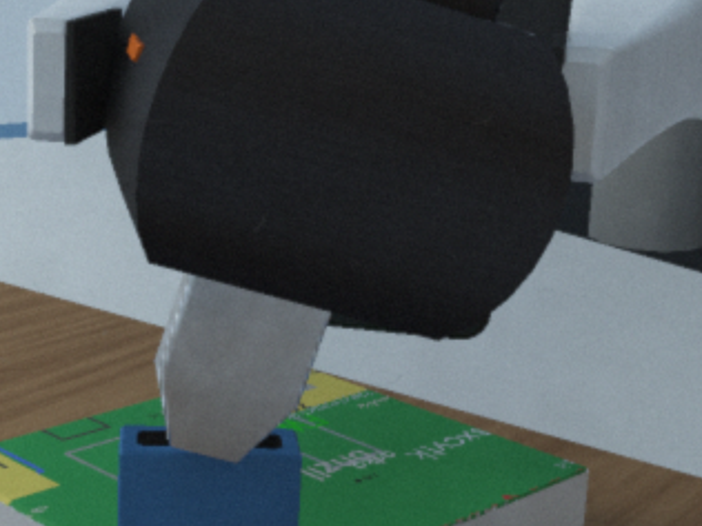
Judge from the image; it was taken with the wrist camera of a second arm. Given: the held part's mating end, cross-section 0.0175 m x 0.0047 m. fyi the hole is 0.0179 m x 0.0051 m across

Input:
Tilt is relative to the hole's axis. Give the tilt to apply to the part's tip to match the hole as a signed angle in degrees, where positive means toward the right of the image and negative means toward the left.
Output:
+16°
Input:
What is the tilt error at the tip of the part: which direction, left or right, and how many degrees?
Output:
Left, 16°
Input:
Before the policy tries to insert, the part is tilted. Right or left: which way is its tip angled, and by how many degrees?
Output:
Left, 16 degrees
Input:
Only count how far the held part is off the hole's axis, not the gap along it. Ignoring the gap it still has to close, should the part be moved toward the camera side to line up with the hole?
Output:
No
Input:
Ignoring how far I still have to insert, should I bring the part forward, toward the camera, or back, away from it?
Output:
I should bring it back.
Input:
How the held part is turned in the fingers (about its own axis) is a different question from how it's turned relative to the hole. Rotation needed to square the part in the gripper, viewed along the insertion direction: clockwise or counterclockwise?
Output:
Clockwise
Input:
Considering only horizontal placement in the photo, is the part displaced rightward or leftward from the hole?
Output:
It's displaced leftward.
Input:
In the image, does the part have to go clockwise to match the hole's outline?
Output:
Yes.
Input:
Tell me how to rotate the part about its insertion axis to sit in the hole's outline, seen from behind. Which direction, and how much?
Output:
Clockwise, 7 degrees
